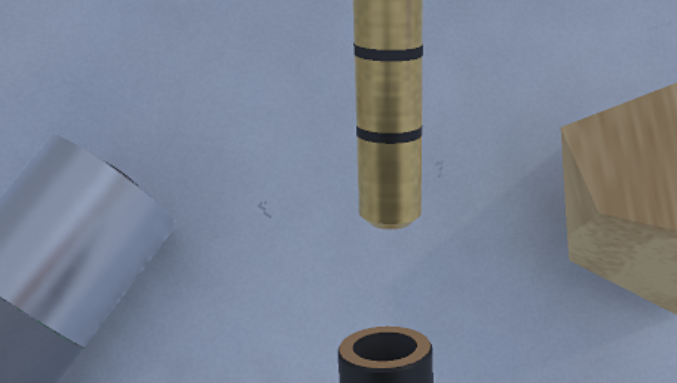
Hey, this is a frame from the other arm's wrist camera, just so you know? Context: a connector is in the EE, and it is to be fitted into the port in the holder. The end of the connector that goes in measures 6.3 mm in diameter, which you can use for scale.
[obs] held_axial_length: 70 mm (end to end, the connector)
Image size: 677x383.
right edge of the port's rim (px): (417, 345)
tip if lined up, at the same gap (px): (378, 222)
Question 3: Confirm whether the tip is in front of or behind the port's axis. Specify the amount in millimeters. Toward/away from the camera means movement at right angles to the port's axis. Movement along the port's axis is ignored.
0 mm
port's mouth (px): (384, 346)
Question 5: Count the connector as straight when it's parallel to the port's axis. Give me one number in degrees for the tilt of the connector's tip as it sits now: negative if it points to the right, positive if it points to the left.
+2°
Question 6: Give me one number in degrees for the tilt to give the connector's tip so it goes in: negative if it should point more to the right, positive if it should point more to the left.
-2°
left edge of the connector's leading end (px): (368, 221)
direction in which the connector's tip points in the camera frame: [-0.03, 0.87, 0.50]
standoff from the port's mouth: 14 mm
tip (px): (390, 221)
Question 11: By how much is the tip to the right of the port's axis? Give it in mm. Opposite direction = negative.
1
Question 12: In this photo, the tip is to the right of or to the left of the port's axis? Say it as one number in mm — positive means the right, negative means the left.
1
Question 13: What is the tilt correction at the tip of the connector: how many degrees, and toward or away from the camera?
2° toward the camera
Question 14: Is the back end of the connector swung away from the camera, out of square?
No
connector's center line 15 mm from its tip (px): (388, 70)
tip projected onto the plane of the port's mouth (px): (395, 345)
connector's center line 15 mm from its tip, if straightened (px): (383, 69)
